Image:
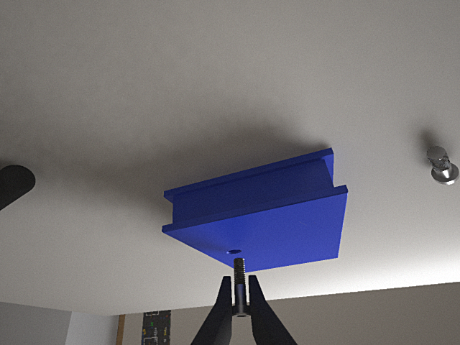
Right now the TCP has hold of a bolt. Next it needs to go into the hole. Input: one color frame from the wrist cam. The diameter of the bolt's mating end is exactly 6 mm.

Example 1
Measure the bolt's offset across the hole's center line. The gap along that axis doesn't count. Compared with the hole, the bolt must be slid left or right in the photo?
Left
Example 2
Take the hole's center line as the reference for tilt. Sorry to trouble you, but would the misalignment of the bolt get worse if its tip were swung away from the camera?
Yes
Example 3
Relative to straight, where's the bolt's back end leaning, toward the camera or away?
It's leaning toward the camera.
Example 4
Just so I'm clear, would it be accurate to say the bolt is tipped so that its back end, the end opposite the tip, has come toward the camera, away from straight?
Yes
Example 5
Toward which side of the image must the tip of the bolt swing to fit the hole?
Left
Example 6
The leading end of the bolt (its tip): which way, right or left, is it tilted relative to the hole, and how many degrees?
Right, 4°
